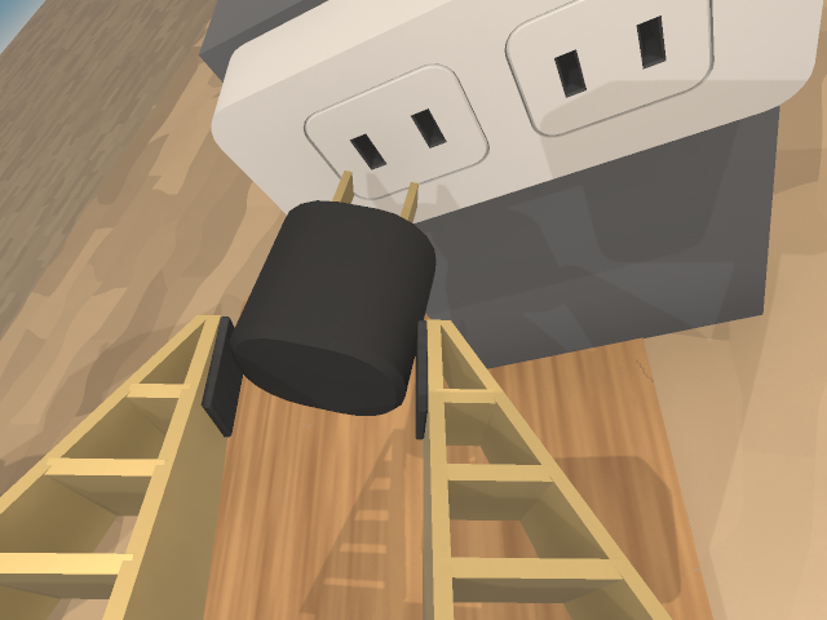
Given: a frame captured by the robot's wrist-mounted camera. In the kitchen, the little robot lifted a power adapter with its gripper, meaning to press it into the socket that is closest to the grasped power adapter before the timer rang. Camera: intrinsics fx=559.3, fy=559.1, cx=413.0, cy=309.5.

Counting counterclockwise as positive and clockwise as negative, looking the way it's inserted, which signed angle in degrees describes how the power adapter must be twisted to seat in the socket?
28°
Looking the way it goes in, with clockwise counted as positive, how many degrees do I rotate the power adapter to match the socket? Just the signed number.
-28
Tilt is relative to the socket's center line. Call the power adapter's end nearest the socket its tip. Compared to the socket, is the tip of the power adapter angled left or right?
Right.
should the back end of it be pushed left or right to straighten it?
right
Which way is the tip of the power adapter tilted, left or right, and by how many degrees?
Right, 12 degrees
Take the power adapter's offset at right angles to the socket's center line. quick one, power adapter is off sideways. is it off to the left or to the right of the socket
to the left
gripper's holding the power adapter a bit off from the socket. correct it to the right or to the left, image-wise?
to the right
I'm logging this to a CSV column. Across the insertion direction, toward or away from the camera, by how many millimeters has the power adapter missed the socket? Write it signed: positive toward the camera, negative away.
-6.4
